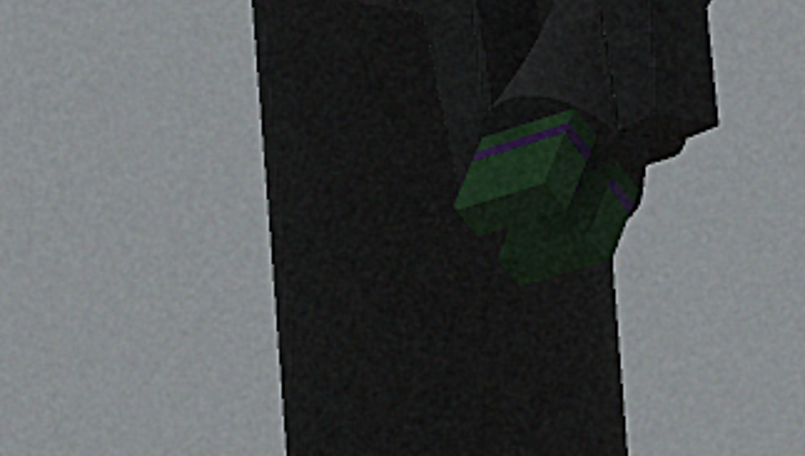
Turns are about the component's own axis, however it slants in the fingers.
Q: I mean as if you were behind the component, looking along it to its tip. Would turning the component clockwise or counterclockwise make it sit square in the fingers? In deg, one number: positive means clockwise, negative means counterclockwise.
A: 5
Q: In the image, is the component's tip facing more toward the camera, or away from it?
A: toward
